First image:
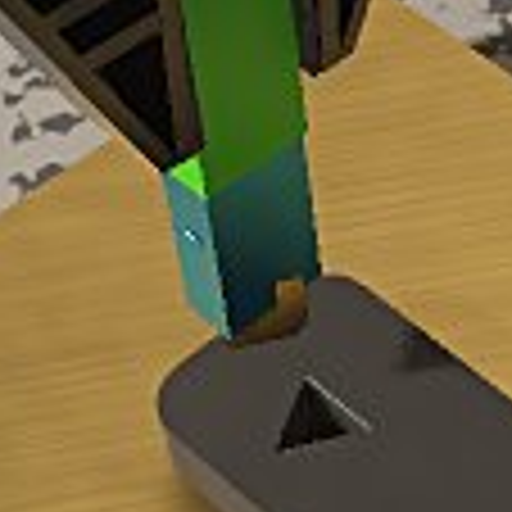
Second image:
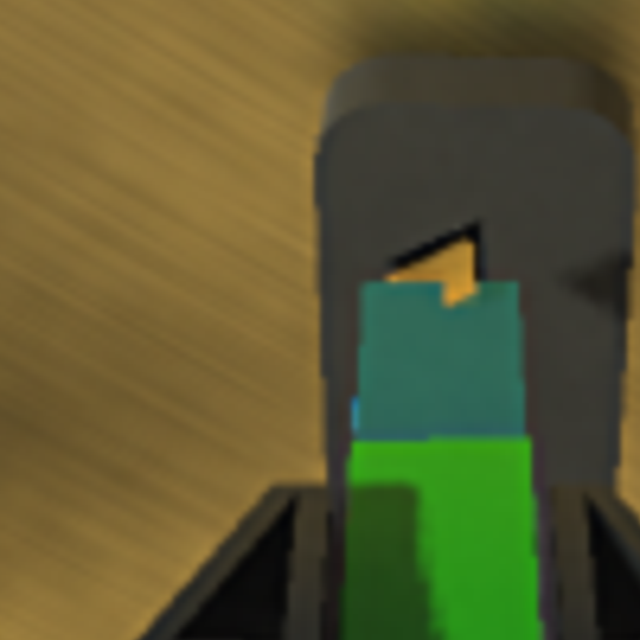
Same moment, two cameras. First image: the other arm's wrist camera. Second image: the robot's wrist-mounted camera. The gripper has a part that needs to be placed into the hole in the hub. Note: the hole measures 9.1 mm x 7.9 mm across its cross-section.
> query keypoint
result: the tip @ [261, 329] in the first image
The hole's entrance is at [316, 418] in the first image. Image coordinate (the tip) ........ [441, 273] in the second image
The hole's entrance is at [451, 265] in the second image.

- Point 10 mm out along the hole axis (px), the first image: [304, 354]
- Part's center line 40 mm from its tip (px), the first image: [208, 9]
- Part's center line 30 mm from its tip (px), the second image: [441, 537]
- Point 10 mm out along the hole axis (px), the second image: [445, 340]
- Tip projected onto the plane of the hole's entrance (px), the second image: [446, 205]
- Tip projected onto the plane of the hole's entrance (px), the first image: [274, 388]
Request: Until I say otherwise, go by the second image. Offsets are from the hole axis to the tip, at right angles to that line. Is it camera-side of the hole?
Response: Yes.
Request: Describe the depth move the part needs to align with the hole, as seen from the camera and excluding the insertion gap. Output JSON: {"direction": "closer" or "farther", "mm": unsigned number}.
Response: {"direction": "farther", "mm": 5.8}
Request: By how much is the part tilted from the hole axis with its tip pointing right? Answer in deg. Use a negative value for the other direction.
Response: -3
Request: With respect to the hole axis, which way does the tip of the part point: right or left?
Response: Left
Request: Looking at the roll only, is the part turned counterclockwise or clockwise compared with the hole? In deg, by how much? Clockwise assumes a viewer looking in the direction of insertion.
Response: Counterclockwise, 1°
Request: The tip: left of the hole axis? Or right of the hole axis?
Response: Left
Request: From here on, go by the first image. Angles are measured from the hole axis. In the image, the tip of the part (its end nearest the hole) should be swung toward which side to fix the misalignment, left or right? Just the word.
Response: right
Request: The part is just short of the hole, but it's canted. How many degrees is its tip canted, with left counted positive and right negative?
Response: +2°
